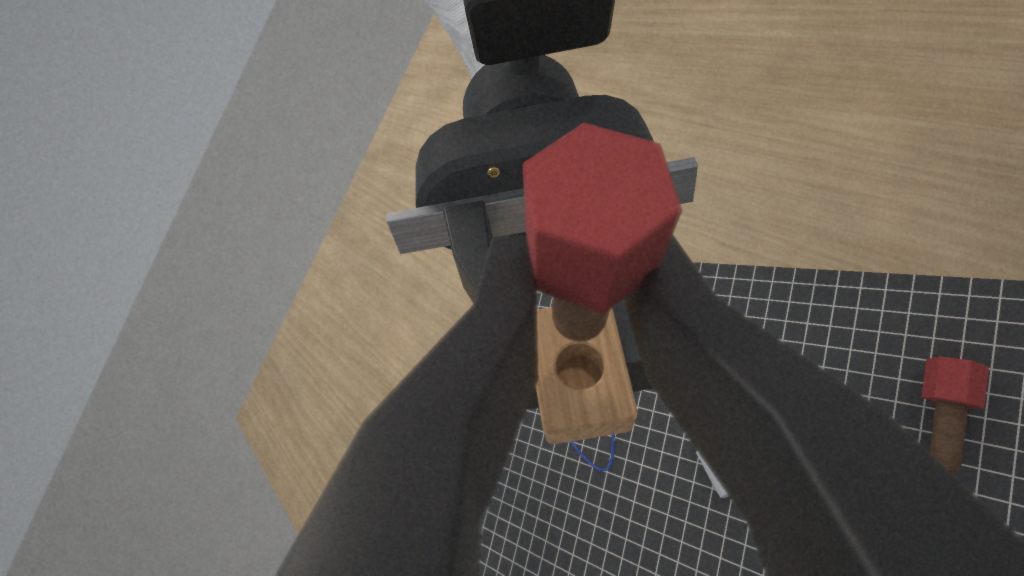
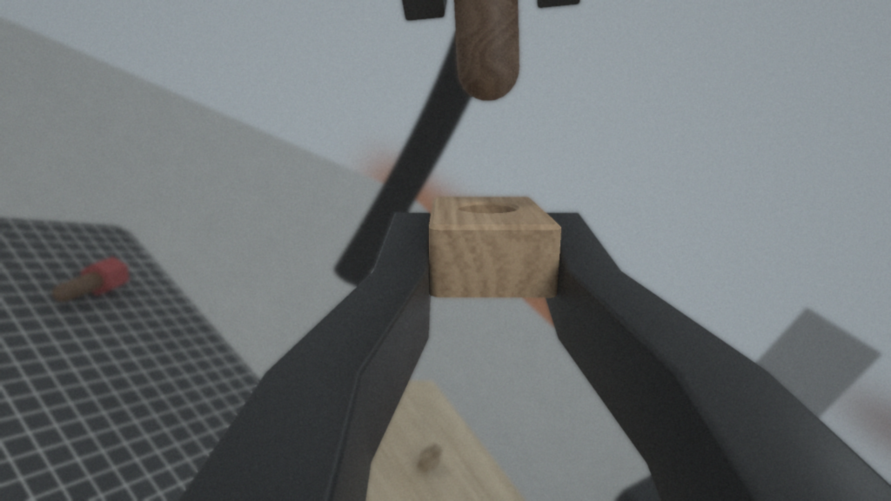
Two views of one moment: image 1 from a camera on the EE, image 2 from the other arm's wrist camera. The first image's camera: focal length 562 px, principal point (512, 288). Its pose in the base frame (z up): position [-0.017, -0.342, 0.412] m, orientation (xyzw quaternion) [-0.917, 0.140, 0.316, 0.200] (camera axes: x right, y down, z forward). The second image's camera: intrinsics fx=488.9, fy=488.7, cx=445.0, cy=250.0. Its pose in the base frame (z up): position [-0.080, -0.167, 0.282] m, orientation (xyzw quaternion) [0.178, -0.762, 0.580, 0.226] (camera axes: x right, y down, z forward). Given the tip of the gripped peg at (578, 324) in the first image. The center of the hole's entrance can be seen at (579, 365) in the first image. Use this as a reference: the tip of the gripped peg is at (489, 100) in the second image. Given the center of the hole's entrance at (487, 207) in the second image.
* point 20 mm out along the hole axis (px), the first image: (579, 341)
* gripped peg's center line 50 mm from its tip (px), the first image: (593, 225)
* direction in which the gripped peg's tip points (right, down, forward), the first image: [0.05, 0.43, 0.90]
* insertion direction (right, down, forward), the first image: [0.11, 0.44, 0.89]
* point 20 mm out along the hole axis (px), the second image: (489, 124)
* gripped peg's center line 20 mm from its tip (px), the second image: (486, 6)
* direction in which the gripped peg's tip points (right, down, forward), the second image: [0.06, 0.97, 0.23]
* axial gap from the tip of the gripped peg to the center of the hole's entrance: 25 mm
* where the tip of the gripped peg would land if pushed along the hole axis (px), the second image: (487, 209)
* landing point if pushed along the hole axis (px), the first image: (578, 355)

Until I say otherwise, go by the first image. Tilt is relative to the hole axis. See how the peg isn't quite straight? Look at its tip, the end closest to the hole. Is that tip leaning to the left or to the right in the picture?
Left

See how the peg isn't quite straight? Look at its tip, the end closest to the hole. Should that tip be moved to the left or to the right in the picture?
Right

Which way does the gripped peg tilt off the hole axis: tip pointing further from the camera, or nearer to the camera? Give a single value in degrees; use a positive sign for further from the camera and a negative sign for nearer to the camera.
1

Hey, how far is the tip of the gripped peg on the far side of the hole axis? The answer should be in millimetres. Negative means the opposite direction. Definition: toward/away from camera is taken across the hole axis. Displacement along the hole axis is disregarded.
3

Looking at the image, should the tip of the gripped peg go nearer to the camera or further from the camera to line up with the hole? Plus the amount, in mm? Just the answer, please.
nearer, 3 mm

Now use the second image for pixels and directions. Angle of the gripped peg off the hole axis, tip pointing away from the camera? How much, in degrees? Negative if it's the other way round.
-1
